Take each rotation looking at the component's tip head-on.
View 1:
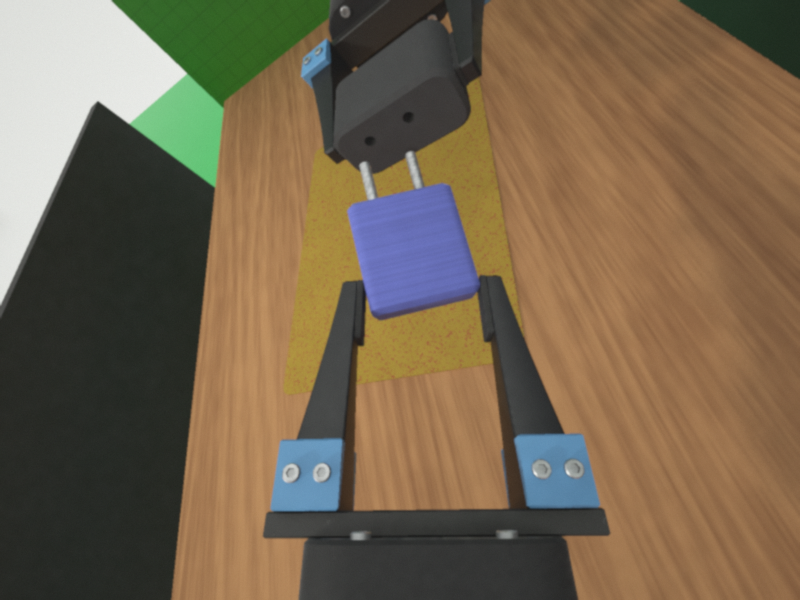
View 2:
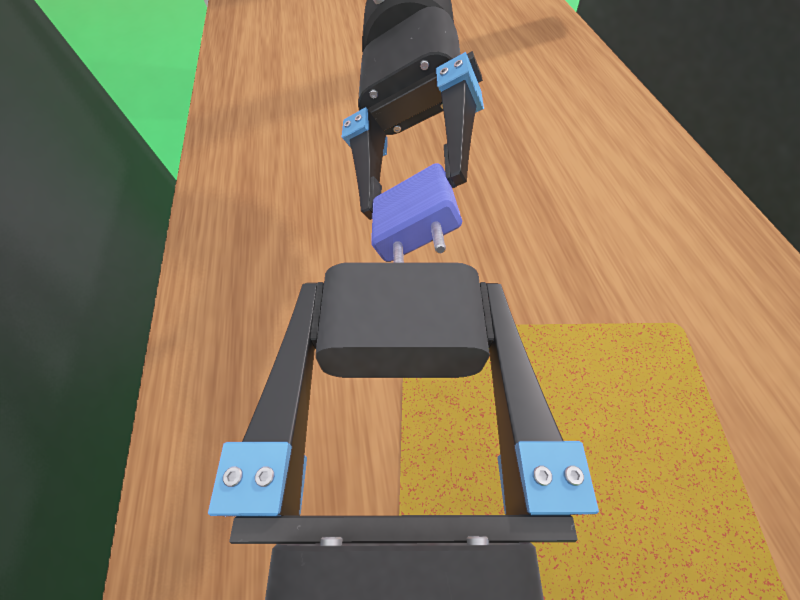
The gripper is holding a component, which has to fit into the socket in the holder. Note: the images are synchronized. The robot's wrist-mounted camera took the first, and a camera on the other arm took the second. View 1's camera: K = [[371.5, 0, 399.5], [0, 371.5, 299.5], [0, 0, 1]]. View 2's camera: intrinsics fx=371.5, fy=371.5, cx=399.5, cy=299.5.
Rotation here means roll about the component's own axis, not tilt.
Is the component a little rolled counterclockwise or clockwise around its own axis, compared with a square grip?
Counterclockwise
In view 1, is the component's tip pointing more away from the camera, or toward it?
Away
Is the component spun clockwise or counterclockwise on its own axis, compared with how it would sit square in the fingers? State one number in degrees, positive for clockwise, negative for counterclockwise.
-2
